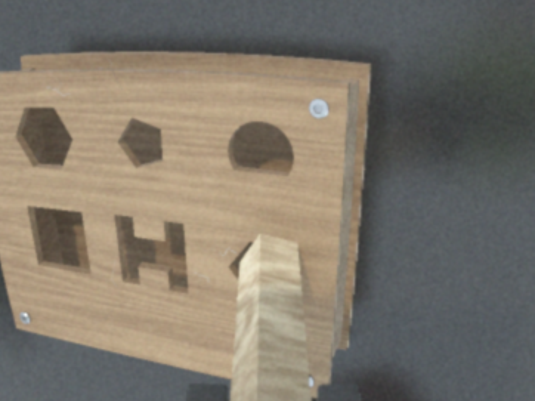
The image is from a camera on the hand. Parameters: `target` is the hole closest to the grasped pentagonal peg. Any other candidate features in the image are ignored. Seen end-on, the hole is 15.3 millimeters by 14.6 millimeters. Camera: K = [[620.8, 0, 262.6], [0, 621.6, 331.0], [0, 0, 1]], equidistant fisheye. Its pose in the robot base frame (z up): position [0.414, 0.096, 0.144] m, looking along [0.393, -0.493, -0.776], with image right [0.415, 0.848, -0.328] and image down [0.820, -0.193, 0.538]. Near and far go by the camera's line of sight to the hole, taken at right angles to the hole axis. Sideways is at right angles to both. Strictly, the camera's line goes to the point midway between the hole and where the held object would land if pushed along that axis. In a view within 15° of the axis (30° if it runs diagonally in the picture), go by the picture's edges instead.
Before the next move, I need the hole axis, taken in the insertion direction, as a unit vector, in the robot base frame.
[0.00, 0.00, -1.00]

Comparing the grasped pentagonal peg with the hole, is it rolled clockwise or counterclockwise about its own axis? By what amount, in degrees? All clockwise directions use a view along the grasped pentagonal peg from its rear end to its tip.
Counterclockwise, 4°
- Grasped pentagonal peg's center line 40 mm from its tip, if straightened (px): [198, 364]
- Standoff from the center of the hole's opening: 2 mm

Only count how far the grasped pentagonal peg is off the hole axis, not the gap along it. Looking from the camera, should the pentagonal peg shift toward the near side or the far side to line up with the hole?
Far side

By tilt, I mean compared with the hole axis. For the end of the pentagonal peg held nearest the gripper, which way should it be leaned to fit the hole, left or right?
left

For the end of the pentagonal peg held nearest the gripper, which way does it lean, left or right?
right

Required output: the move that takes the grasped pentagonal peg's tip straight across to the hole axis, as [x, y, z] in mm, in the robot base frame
[2.8, -5.3, 0.0]
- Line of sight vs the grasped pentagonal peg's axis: 29°
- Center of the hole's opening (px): [260, 272]
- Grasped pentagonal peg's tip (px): [272, 260]
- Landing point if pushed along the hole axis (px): [275, 256]
